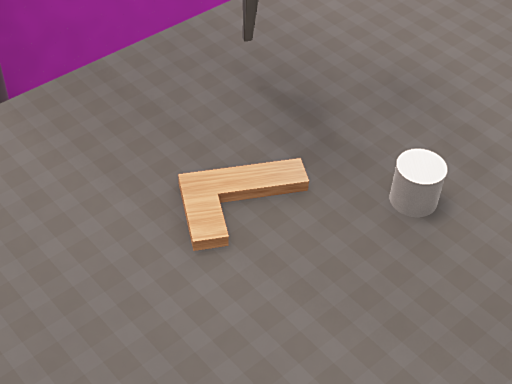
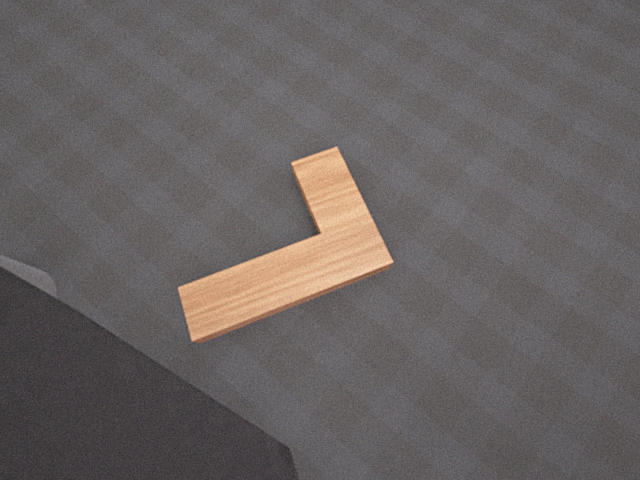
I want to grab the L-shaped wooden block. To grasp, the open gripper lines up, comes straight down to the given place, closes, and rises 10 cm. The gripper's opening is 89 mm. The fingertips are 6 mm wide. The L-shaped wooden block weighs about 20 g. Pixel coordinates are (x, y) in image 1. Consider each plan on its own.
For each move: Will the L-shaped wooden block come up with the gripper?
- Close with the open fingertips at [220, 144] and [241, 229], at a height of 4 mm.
Yes.
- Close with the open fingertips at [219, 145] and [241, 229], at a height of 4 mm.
Yes.
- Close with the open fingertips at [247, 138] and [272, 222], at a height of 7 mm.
Yes.
